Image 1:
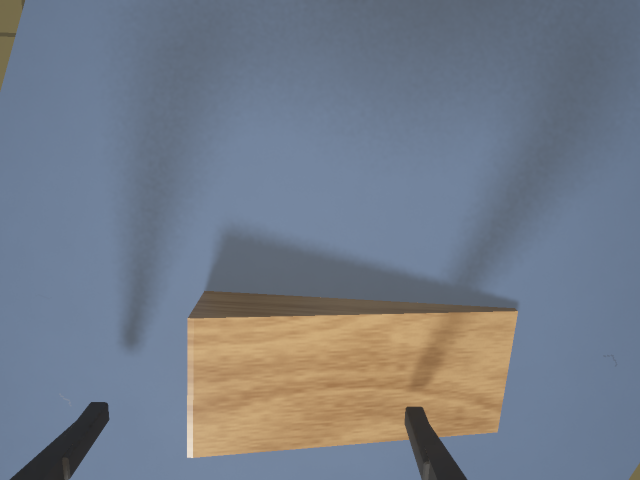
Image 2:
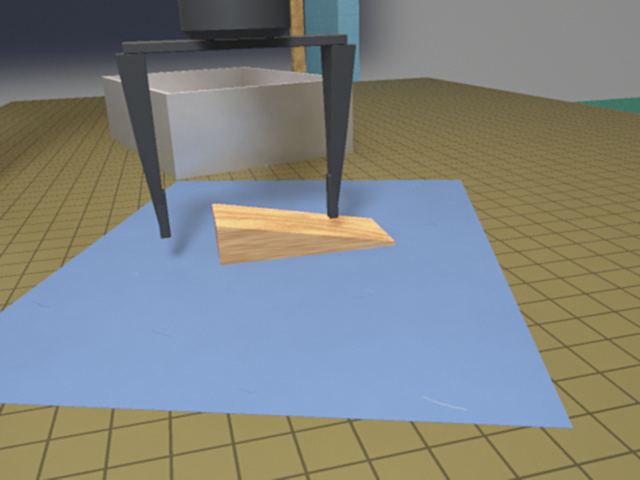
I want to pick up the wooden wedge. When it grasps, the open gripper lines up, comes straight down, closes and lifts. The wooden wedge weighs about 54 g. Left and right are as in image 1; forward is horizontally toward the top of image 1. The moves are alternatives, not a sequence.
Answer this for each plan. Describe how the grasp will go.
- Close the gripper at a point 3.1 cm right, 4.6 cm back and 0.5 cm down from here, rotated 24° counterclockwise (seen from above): The fingers miss it, and close on air.
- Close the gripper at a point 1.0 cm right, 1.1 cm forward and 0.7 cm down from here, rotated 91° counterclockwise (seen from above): It's held firmly, and lifts cleanly.
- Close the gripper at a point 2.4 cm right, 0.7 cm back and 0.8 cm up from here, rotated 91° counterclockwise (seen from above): The fingers miss it, and close on air.
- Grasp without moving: It slips out of the fingers as they lift.
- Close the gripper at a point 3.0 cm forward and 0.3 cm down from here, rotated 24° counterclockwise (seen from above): It slips out as the fingers close.
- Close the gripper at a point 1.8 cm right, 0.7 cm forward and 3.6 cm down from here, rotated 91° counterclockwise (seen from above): A finger hits the table on the way in.
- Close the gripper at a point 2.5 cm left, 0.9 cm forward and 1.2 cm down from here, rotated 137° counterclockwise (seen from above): It slips out as the fingers close.
